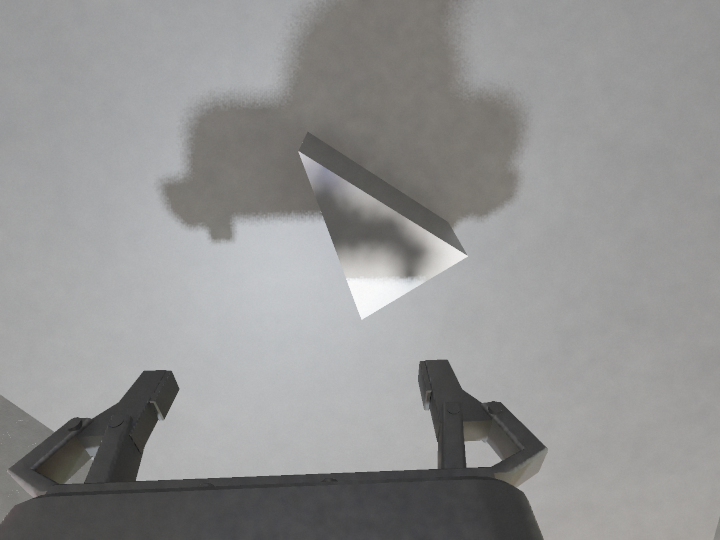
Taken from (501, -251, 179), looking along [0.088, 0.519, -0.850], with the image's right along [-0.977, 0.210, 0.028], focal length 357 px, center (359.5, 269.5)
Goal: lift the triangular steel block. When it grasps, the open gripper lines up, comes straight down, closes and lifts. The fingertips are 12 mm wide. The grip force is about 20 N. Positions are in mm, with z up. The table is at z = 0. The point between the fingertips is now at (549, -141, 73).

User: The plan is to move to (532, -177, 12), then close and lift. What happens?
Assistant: A finger hits the triangular steel block on the way in.
